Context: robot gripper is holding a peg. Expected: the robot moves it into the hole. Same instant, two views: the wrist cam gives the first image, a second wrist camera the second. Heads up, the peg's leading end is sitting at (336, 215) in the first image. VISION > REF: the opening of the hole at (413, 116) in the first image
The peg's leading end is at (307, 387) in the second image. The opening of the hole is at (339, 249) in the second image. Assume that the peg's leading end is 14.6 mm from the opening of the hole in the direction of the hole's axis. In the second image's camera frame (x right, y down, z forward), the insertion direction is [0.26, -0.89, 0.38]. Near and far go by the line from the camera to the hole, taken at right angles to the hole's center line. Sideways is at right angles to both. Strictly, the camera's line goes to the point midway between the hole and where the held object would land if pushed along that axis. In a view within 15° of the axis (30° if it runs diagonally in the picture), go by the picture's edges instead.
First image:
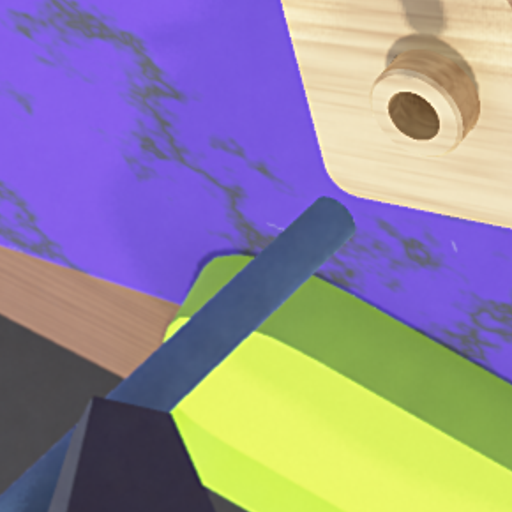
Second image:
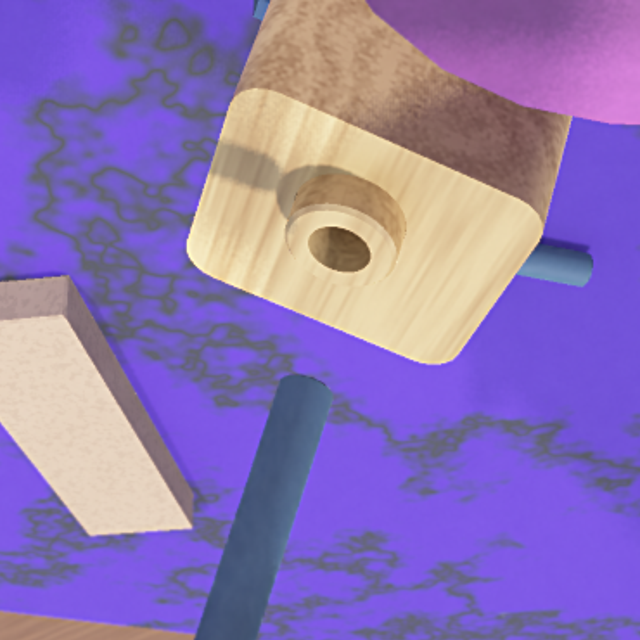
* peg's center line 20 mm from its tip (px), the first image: (194, 350)
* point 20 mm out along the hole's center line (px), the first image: (303, 242)
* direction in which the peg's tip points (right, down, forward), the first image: [0.67, -0.63, 0.40]
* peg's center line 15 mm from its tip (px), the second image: (255, 546)
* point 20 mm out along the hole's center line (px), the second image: (278, 434)
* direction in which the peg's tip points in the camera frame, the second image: [0.28, -0.92, 0.26]
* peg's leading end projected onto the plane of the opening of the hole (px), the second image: (350, 255)
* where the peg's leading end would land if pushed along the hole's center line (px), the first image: (414, 125)

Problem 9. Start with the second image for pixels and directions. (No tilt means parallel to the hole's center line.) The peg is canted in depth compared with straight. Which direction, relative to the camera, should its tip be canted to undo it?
Away from the camera

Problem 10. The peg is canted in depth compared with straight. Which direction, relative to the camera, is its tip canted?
Toward the camera

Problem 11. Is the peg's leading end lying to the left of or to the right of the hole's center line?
right

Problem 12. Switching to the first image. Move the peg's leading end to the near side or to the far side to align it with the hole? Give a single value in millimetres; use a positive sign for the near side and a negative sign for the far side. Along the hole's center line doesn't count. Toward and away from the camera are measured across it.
0.8

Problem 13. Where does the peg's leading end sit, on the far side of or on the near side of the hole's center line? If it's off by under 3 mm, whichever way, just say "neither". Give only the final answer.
neither
